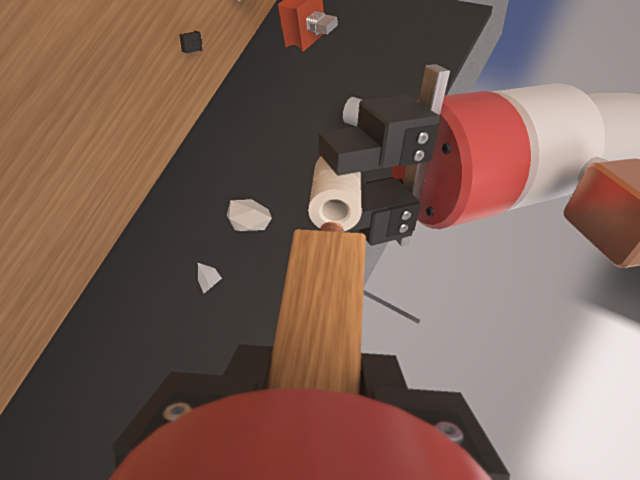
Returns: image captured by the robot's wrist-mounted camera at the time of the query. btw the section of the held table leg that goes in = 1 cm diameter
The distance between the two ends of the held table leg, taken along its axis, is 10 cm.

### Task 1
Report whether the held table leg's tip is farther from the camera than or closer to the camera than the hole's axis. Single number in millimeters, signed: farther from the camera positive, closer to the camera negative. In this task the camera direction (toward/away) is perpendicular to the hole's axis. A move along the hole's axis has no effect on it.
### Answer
2.8
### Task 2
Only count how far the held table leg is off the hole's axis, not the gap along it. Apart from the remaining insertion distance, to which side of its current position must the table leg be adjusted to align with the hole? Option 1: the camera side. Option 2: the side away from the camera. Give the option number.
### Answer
1
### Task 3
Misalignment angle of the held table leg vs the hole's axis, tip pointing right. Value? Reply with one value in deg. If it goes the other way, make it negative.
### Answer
1.5
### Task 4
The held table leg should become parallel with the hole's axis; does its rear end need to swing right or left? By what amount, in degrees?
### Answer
1.5 degrees right
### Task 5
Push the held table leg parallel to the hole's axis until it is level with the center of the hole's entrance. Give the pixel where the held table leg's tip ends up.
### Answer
[332, 217]
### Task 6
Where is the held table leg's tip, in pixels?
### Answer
[331, 230]
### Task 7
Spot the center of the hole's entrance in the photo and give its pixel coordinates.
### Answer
[334, 211]
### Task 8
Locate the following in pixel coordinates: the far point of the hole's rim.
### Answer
[334, 222]
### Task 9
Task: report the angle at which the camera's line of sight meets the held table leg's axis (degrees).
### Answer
43.2
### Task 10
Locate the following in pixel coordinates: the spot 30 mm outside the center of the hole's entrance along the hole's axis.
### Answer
[331, 261]
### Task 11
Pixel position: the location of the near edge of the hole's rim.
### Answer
[335, 200]
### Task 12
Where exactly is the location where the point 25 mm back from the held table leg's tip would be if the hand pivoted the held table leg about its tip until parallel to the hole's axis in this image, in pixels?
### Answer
[328, 274]
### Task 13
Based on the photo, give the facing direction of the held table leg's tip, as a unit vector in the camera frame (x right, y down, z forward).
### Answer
[0.09, -0.70, 0.71]
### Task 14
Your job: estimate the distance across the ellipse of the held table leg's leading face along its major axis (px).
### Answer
24
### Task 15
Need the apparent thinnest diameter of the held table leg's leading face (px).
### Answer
17
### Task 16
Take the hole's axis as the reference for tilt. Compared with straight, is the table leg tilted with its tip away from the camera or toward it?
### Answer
It's tilted with its tip toward the camera.
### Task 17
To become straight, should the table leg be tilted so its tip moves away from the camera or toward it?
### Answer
It should be tilted so its tip moves away from the camera.
